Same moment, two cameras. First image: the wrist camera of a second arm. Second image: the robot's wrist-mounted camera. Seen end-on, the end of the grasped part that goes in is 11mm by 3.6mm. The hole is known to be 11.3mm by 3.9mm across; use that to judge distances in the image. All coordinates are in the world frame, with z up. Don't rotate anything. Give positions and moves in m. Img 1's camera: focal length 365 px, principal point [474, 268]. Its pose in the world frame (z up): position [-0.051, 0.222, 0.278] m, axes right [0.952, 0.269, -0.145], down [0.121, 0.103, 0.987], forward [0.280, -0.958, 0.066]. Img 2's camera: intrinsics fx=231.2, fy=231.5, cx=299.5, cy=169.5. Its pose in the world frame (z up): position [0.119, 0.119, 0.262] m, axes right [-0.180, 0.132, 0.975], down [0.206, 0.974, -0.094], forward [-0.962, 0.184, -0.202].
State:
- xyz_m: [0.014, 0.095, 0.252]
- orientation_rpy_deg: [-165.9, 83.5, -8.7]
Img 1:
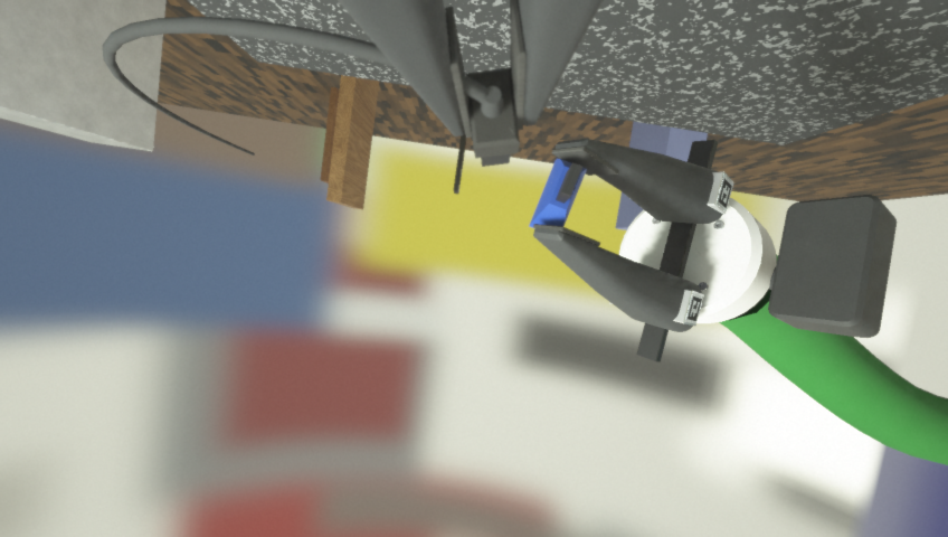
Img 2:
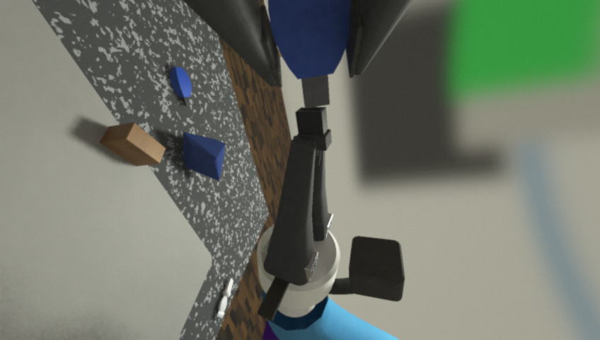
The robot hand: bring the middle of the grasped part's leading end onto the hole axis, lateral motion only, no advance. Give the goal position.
[-0.012, 0.085, 0.246]
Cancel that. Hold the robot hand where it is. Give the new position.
[0.014, 0.095, 0.252]
